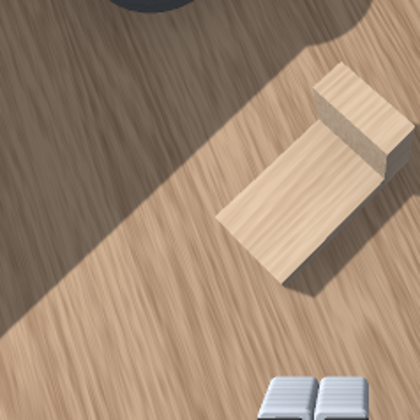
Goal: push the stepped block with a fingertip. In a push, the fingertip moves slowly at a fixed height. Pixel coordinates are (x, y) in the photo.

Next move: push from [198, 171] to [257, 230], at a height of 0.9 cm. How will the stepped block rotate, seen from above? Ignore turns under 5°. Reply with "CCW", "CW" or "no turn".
CCW
